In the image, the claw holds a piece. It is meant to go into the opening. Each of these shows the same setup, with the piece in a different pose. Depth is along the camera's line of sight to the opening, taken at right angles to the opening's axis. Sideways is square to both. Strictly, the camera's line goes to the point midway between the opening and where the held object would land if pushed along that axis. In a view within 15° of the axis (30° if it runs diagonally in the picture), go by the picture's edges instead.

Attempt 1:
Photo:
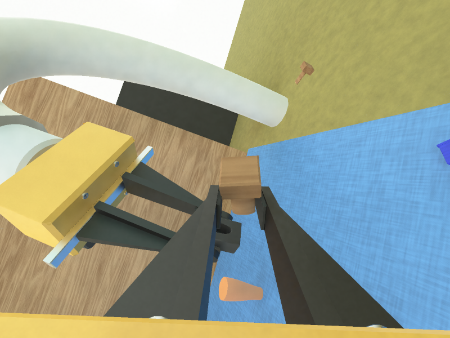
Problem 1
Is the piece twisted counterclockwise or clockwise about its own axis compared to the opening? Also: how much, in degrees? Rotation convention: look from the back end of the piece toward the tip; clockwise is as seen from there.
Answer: counterclockwise, 5 degrees
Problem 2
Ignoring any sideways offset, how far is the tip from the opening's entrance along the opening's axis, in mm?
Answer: 26 mm

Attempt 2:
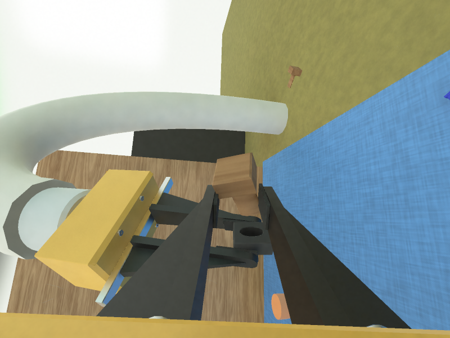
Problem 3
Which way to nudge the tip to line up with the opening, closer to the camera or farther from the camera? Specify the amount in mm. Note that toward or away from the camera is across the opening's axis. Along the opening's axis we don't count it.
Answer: farther, 4 mm
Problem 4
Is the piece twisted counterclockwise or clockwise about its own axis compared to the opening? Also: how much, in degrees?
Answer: clockwise, 7 degrees
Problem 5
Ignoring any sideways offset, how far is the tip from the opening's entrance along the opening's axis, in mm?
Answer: 26 mm

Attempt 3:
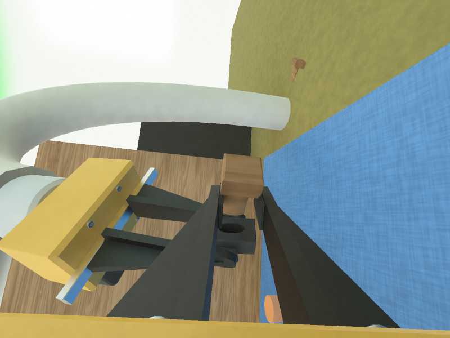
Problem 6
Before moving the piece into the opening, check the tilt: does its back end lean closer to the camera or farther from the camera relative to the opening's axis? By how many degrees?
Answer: closer, 2 degrees
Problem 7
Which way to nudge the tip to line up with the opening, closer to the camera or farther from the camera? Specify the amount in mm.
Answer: closer, 5 mm
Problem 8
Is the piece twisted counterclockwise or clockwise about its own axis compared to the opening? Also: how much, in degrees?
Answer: 0 degrees
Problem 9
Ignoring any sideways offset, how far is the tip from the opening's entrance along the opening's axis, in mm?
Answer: 10 mm
